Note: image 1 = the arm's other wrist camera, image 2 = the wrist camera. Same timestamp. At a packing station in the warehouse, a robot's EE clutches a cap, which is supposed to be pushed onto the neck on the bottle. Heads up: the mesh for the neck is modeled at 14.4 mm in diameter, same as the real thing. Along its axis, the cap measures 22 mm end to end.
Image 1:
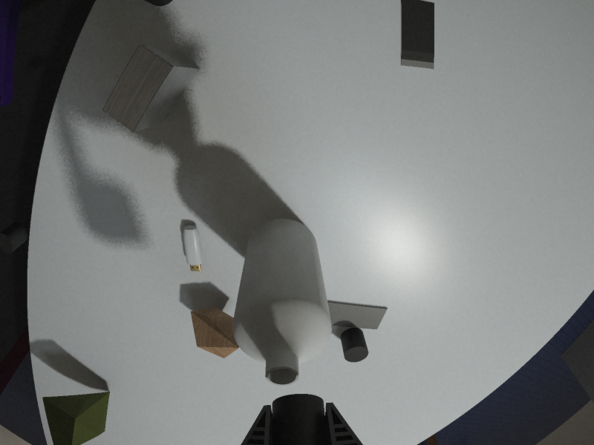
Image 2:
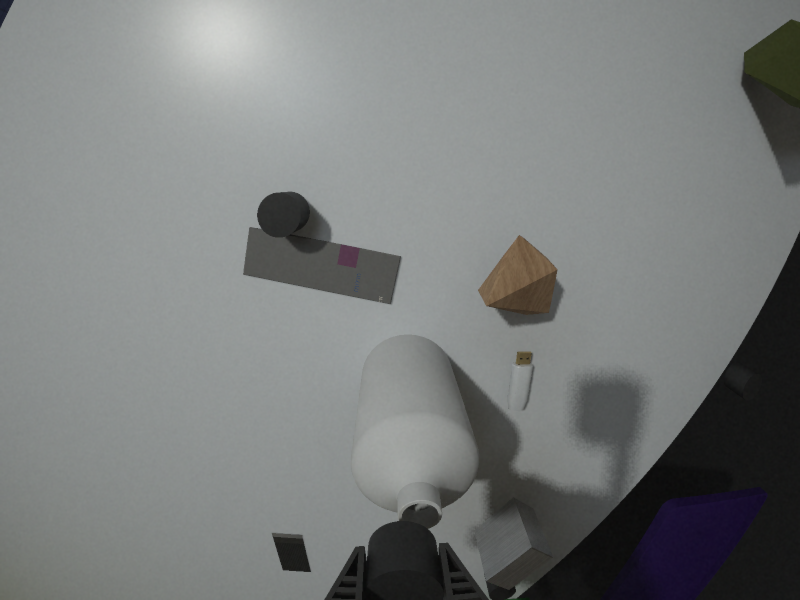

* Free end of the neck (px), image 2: (420,516)
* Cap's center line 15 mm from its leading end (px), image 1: (299,437)
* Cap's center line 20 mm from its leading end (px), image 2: (403,591)
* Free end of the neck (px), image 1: (282,376)
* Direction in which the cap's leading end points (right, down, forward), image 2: [-0.01, -0.08, 1.00]

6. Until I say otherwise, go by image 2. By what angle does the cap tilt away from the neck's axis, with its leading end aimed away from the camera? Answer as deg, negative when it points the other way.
+10

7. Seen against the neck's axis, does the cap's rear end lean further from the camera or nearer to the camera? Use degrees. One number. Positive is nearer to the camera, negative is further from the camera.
+10
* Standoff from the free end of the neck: 13.4 mm
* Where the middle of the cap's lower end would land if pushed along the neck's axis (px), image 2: (401,516)
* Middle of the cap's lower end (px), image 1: (297,402)
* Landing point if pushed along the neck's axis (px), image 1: (296,376)
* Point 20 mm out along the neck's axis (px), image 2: (424,562)
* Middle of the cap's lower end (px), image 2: (402,546)
